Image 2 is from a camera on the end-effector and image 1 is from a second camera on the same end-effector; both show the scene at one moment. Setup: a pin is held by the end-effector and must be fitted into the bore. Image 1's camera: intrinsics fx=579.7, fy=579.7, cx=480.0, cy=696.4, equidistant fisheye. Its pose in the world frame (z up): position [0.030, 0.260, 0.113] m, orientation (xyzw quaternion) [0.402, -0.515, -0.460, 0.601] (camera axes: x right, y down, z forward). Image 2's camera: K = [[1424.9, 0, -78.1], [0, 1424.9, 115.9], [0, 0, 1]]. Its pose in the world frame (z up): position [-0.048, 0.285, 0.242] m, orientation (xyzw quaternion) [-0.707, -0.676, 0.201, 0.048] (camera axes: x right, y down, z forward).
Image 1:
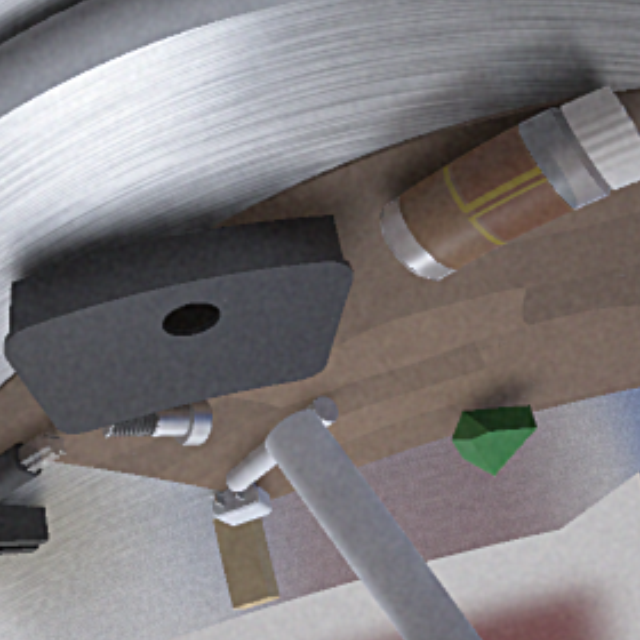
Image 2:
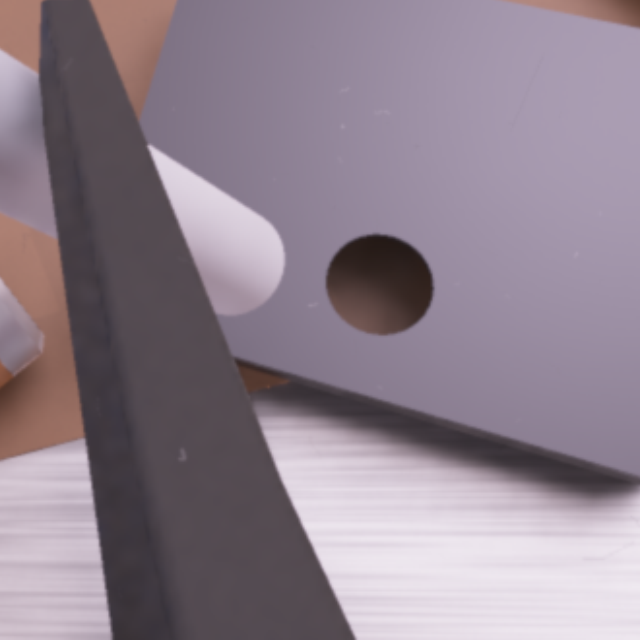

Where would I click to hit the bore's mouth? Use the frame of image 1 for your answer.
(191, 319)
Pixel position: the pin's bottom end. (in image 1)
(290, 430)
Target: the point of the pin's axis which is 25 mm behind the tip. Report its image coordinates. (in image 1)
(352, 514)
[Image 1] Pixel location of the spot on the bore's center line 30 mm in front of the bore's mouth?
(205, 416)
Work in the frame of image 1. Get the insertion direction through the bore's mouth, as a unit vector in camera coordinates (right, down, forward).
[-0.25, -0.96, -0.15]
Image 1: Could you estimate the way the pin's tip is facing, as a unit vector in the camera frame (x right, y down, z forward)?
[-0.58, -0.80, -0.15]
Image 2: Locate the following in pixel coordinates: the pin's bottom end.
(232, 262)
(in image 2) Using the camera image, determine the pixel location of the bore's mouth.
(379, 284)
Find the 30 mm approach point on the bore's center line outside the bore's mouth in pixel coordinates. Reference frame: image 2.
(395, 232)
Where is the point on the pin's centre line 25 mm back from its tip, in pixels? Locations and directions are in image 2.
(146, 214)
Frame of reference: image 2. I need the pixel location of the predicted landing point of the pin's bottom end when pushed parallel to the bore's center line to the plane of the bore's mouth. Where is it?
(238, 332)
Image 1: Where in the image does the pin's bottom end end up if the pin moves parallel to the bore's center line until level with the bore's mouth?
(261, 278)
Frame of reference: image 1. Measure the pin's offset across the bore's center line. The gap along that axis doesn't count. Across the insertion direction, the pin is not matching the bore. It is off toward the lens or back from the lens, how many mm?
Toward the lens, 12 mm.
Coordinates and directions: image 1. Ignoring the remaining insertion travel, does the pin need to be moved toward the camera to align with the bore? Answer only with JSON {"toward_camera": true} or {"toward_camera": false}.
{"toward_camera": false}
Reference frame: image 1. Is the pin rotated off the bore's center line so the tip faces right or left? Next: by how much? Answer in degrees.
20.5° left
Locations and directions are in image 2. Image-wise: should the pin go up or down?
Up
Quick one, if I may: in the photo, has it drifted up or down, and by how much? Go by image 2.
Down, 6 mm
